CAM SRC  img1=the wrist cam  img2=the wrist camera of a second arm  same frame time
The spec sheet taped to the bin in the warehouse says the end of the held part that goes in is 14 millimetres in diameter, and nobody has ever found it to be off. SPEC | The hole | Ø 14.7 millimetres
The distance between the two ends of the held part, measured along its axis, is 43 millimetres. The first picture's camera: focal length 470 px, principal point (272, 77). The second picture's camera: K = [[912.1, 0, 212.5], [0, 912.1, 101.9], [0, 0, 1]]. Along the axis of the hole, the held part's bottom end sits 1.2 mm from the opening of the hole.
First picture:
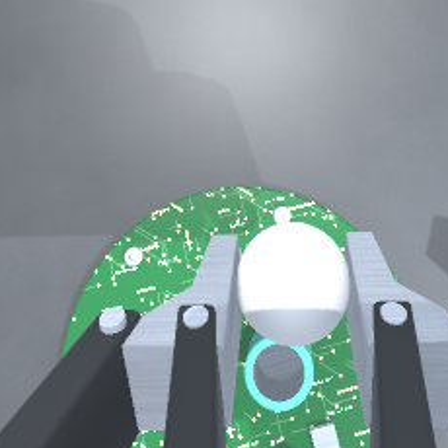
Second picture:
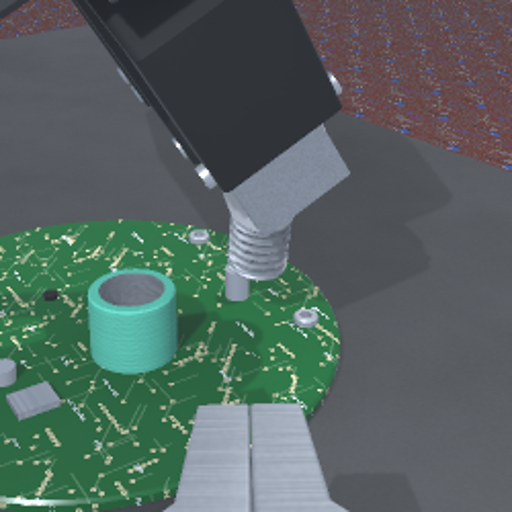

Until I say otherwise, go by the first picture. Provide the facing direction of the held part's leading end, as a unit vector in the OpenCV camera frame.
[-0.13, 0.23, 0.96]
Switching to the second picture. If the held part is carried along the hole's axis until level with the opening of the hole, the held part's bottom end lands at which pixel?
(256, 268)
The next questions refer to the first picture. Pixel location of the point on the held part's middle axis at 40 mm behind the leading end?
(301, 290)
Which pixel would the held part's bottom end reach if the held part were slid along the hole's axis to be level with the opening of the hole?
(275, 261)
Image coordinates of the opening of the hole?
(278, 372)
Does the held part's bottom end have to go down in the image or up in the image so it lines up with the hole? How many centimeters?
Down, 2.9 cm
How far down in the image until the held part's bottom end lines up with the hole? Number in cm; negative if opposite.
+2.9
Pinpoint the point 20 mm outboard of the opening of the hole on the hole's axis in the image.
(277, 406)
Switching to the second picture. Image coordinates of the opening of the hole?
(131, 289)
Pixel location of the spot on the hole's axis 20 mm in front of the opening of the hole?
(128, 206)
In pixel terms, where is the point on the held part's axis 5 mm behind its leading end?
(258, 245)
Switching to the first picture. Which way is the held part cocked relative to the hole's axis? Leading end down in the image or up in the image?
Down
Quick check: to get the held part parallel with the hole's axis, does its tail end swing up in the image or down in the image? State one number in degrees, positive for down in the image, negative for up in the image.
+1.5
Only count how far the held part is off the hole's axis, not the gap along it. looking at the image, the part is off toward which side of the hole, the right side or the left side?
the left side
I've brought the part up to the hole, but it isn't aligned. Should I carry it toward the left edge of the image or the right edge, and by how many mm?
The right edge, 1 mm
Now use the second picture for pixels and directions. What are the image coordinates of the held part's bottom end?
(256, 263)
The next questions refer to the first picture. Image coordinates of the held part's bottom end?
(275, 261)
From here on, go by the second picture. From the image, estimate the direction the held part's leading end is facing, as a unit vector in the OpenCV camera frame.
[-0.06, 0.89, 0.45]
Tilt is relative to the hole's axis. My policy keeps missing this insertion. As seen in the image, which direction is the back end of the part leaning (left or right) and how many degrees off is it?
Right, 3.8 degrees
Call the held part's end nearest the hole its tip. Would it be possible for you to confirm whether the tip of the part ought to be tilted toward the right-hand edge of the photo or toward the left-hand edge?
It ought to be tilted toward the right-hand edge.
